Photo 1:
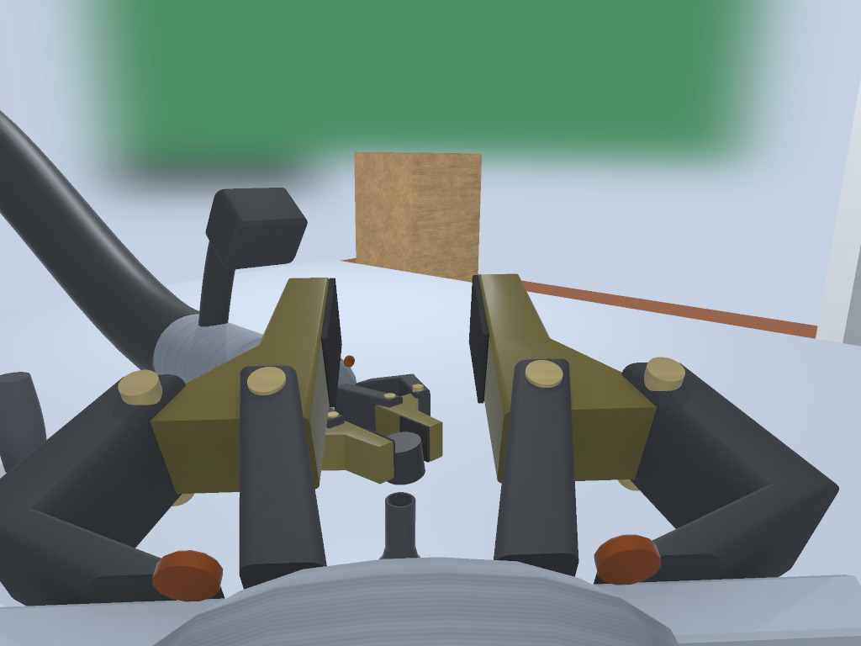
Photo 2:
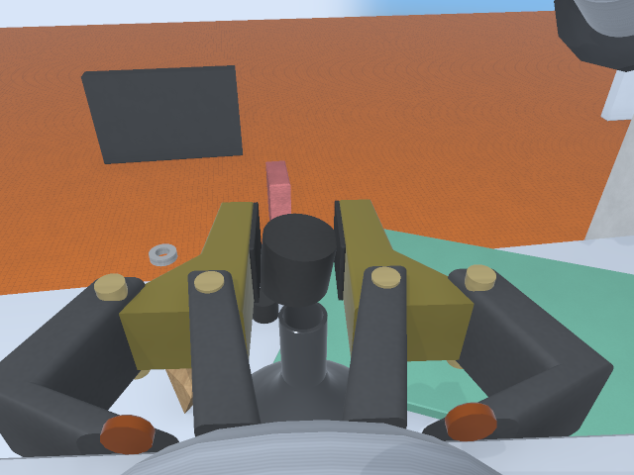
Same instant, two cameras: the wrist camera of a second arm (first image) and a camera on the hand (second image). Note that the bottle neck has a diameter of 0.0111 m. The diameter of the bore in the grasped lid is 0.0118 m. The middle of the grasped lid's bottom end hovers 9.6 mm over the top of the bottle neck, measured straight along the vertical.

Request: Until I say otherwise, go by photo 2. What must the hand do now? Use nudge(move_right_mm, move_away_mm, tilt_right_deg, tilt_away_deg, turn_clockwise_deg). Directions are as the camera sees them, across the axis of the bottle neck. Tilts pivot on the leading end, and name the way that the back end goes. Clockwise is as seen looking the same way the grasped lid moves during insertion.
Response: nudge(1.9, -0.2, -8, 4, 0)
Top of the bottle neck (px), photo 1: (400, 499)
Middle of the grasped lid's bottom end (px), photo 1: (404, 473)
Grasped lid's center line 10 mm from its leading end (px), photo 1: (400, 449)
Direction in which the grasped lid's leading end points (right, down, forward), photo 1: [0.12, 0.95, 0.30]
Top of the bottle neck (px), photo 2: (303, 314)
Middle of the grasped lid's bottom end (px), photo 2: (293, 282)
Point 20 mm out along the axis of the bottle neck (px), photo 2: (301, 243)
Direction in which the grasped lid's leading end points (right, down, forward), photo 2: [-0.14, 0.77, 0.62]
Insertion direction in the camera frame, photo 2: [0.00, 0.81, 0.59]
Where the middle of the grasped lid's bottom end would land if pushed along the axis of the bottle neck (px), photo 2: (294, 314)
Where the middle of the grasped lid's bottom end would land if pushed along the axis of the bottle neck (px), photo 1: (404, 497)
